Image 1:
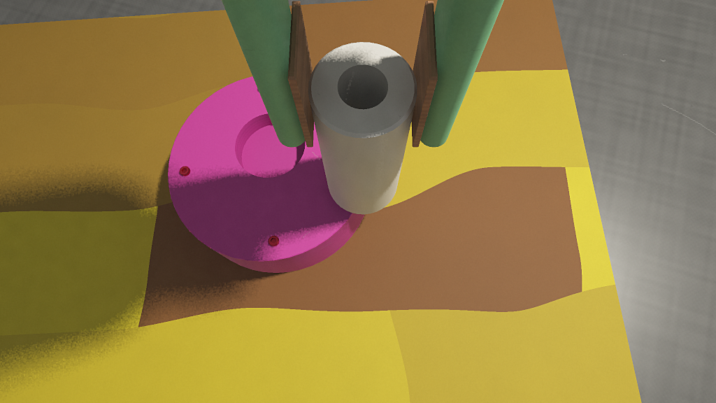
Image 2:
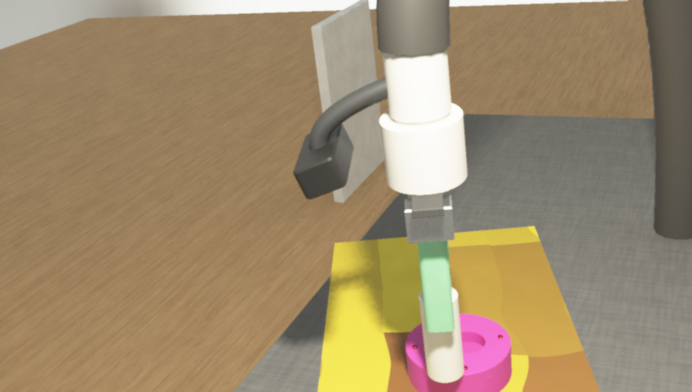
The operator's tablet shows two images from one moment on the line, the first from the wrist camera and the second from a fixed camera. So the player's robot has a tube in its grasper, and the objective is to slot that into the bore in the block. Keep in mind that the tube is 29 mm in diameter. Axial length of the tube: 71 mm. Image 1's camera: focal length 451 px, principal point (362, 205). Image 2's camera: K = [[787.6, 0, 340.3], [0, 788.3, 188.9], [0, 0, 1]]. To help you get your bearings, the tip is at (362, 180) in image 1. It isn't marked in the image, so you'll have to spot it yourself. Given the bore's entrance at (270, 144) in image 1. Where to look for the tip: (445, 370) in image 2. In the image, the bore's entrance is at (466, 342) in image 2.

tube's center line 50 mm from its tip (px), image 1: (362, 124)
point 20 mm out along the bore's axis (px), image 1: (258, 122)
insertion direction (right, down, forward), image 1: [0.04, 0.31, 0.95]
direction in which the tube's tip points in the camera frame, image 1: [0.00, 0.30, 0.96]
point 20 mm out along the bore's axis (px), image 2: (465, 321)
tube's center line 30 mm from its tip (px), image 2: (442, 339)
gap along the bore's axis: 3 mm
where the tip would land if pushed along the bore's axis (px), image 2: (445, 373)
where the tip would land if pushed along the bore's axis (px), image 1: (363, 183)
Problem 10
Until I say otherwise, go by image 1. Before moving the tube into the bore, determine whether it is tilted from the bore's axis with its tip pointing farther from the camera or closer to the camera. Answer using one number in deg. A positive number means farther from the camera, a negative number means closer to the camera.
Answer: +1
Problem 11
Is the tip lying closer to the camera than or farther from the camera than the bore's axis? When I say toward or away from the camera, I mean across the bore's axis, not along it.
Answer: closer
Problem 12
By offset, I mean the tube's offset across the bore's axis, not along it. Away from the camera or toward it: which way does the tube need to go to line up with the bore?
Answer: away
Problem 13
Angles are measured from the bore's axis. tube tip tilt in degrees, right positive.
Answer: -2
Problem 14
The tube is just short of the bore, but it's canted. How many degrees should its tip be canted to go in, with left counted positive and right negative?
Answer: -2°
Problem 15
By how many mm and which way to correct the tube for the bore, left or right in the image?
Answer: 32 mm left
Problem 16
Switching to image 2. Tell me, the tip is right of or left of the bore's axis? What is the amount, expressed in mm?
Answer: left, 19 mm
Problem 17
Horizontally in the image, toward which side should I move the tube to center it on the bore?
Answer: The right.
